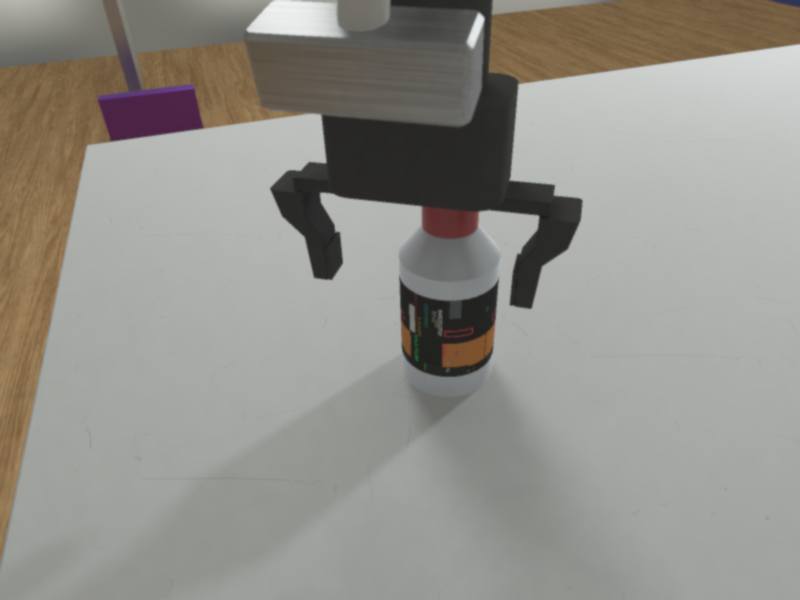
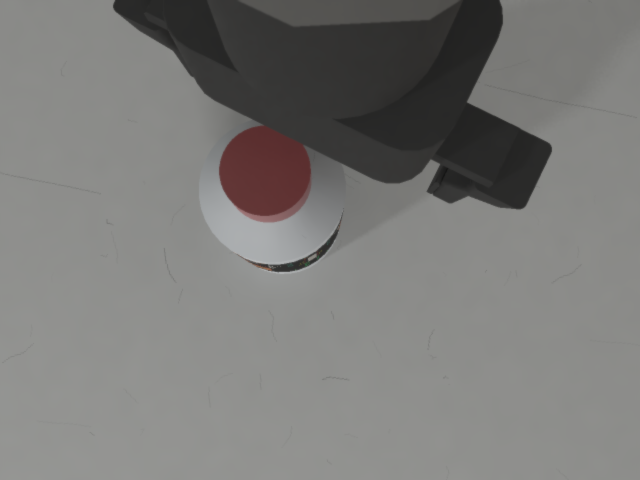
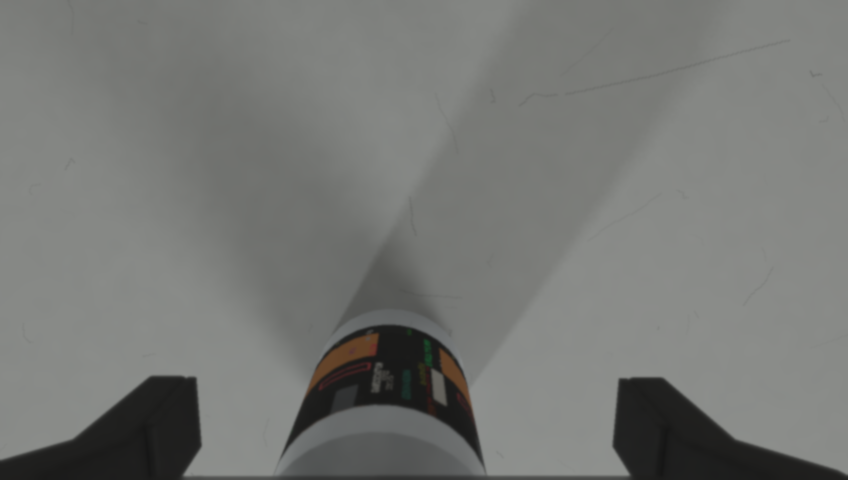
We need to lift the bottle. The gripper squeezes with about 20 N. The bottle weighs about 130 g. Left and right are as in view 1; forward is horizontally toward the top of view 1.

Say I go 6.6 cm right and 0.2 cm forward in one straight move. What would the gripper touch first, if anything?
The bottle
